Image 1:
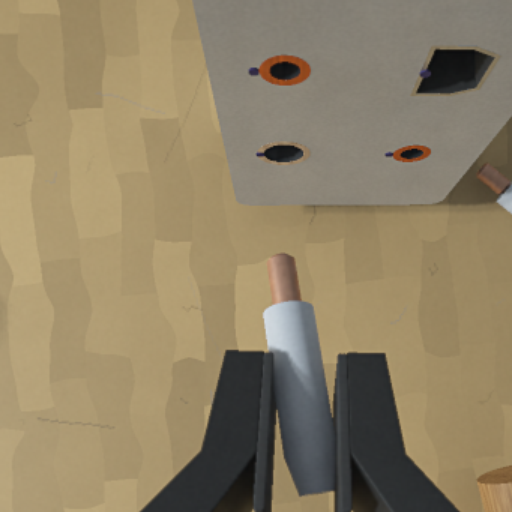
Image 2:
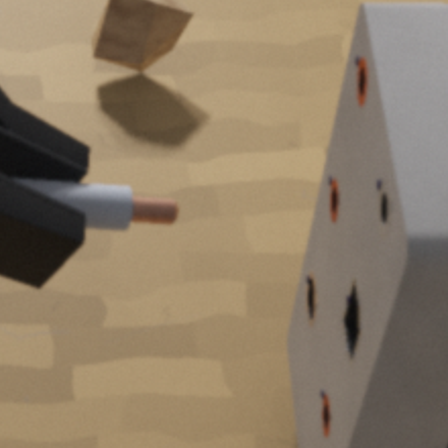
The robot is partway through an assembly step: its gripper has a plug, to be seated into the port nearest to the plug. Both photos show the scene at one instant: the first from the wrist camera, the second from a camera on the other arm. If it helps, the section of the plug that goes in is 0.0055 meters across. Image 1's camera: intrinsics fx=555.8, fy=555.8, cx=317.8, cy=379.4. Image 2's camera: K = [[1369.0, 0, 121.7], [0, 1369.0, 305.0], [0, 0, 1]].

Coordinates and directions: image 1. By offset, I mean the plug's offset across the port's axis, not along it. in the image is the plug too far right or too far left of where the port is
too far left
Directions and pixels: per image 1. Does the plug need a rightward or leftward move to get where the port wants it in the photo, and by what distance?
Rightward, 2 mm
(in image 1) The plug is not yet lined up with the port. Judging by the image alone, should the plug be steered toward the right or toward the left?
Toward the right
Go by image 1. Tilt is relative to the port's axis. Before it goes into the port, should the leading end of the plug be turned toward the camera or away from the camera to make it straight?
toward
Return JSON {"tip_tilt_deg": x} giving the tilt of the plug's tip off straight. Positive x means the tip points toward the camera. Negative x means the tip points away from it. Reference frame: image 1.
{"tip_tilt_deg": -13}
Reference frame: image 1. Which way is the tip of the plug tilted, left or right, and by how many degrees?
Left, 7 degrees
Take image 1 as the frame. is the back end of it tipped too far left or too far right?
right
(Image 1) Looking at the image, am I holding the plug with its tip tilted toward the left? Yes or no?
Yes
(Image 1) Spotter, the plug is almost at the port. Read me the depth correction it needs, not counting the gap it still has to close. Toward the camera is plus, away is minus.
+6 mm
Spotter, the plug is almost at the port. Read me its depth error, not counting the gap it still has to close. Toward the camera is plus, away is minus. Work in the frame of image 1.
-6 mm
